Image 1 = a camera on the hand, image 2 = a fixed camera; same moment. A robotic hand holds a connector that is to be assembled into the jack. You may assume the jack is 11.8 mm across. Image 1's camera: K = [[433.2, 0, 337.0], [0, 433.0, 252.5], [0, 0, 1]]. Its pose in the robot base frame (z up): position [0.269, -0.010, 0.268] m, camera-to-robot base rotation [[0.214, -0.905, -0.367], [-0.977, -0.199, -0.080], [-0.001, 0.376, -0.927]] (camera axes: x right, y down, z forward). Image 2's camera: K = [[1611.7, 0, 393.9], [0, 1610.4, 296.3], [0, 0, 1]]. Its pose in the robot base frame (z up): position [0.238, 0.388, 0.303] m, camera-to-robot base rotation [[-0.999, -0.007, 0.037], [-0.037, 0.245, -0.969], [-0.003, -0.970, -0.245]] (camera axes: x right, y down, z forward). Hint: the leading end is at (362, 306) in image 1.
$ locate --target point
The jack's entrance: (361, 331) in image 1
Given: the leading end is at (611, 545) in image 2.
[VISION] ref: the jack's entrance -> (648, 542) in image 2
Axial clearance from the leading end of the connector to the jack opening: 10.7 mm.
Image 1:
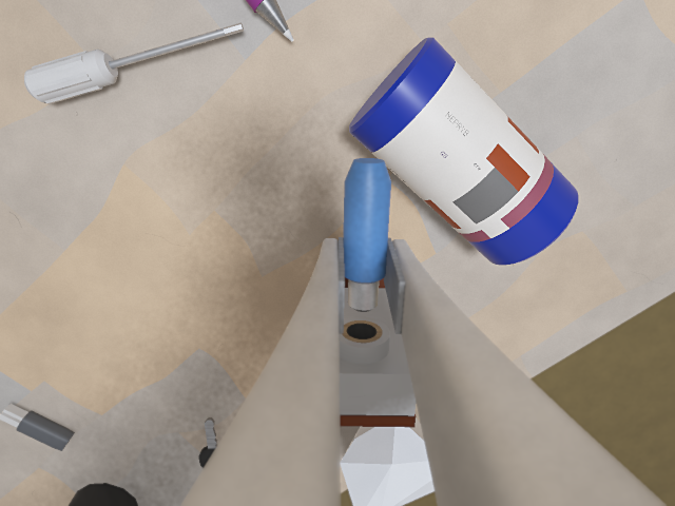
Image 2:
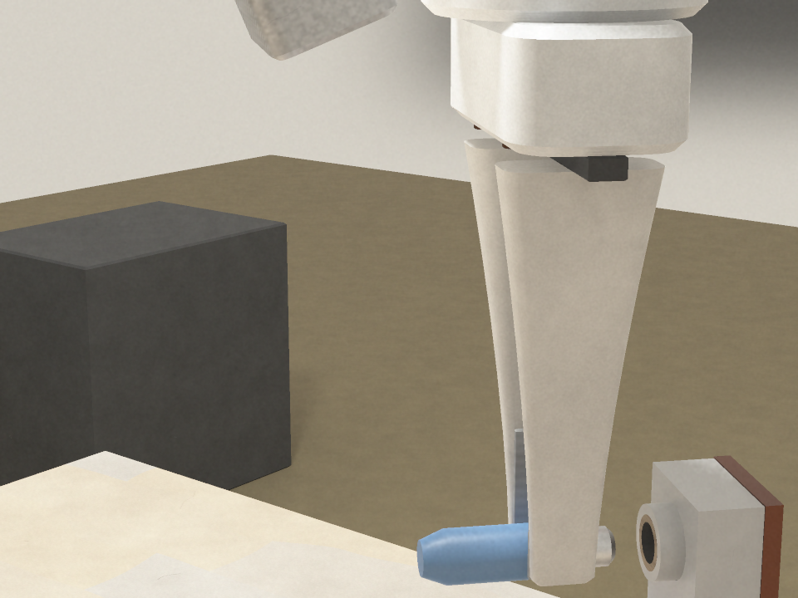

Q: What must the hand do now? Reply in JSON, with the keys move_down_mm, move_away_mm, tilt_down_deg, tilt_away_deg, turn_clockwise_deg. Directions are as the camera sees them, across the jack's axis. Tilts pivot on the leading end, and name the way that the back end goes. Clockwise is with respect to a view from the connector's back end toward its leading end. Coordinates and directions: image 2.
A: {"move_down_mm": 0.0, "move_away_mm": 0.0, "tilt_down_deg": 0, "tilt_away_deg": 0, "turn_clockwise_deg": 0}
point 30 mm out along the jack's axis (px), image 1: (364, 259)
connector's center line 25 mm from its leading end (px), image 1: (365, 244)
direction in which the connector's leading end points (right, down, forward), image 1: [-0.02, 0.93, 0.38]
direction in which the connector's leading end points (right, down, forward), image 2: [0.99, -0.04, 0.16]
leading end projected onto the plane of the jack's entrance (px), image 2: (648, 543)
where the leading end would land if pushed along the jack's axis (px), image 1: (361, 331)
